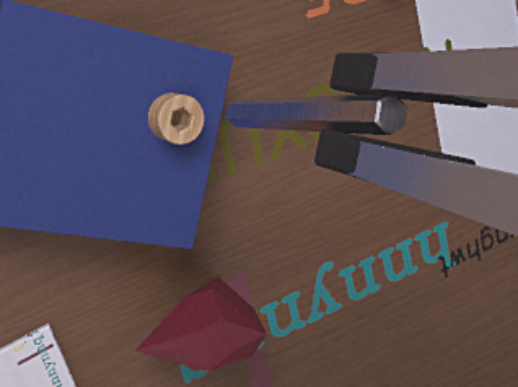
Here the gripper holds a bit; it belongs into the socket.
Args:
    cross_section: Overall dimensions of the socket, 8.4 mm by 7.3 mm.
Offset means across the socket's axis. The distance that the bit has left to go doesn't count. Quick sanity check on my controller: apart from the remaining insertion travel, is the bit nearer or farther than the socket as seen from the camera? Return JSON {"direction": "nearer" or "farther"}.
{"direction": "nearer"}
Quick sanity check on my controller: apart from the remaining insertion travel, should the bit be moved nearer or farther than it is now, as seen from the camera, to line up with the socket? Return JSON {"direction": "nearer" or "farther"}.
{"direction": "farther"}
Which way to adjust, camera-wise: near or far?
Far.
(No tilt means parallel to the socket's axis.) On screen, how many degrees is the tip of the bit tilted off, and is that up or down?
5.1°, down
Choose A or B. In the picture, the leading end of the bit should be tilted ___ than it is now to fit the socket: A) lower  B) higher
B
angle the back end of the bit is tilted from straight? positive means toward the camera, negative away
+3.8°
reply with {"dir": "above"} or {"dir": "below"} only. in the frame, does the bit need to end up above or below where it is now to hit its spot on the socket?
{"dir": "below"}
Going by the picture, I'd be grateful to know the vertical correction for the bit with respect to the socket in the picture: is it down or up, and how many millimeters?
Down, 6 mm
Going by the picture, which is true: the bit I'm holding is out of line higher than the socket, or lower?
higher
